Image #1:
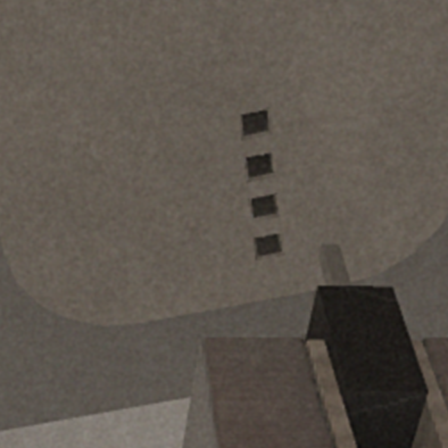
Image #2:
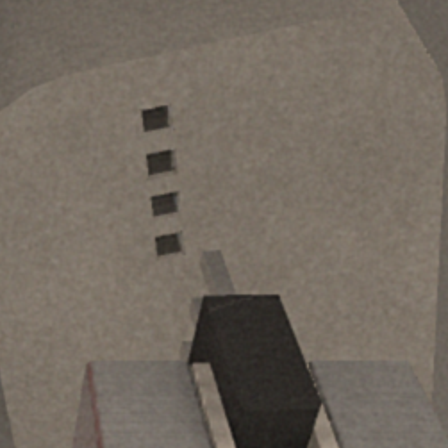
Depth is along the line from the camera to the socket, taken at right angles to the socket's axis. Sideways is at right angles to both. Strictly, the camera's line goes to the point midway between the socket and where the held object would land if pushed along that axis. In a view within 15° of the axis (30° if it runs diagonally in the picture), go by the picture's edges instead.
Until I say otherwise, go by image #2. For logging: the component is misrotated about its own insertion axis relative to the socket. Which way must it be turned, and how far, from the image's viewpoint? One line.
counterclockwise 14.0 degrees

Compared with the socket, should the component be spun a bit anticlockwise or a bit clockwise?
anticlockwise

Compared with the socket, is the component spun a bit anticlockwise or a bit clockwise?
clockwise

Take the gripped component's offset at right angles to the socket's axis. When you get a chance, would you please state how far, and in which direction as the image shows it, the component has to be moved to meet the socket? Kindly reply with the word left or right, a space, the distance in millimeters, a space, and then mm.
right 1 mm

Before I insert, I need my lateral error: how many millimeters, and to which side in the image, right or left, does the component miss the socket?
1 mm, left
